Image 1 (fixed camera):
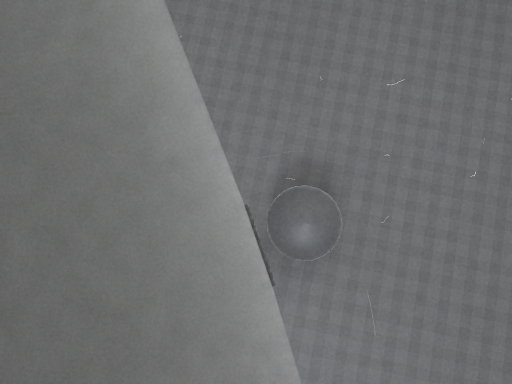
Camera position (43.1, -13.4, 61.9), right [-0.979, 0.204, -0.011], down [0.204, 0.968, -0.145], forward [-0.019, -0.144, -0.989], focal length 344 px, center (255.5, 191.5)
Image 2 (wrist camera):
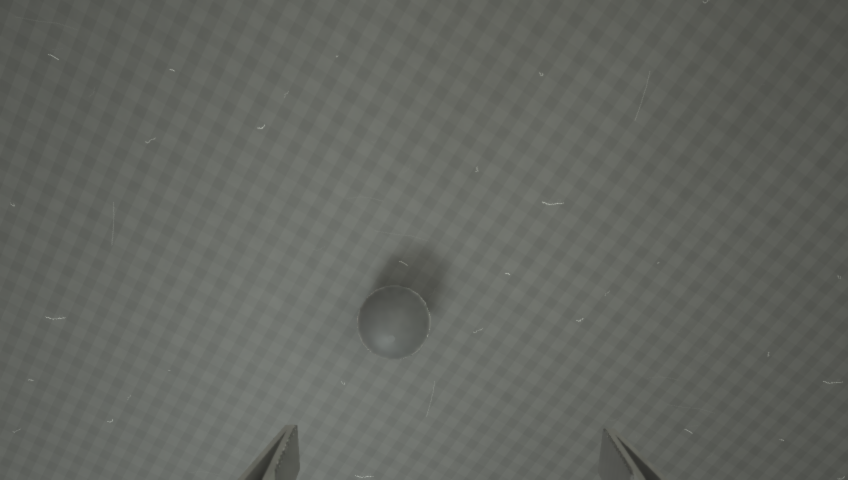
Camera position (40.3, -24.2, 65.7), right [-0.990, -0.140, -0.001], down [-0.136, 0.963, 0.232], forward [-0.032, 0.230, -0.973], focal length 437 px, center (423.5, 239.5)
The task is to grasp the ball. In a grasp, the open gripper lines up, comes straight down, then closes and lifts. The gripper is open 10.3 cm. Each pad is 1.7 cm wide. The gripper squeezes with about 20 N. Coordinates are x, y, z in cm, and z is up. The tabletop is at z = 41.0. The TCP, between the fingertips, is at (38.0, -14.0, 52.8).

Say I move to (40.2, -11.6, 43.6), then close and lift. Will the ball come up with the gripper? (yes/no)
no
